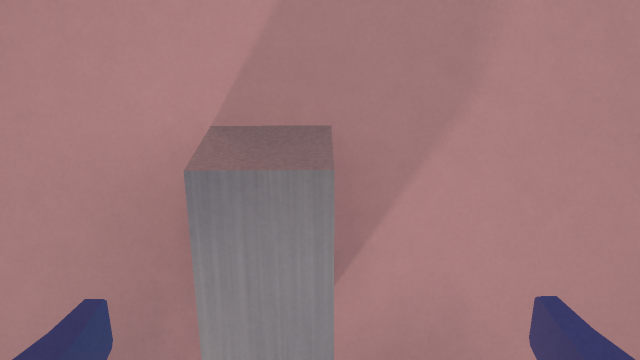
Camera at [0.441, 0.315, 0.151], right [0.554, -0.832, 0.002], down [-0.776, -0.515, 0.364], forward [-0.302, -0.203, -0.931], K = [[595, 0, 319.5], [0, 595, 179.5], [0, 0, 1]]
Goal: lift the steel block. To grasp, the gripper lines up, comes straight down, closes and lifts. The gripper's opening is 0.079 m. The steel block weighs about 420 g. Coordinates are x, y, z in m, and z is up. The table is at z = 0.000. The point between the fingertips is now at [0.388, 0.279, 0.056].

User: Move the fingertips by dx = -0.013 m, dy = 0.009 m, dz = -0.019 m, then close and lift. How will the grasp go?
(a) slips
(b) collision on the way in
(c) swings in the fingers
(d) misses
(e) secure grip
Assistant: d
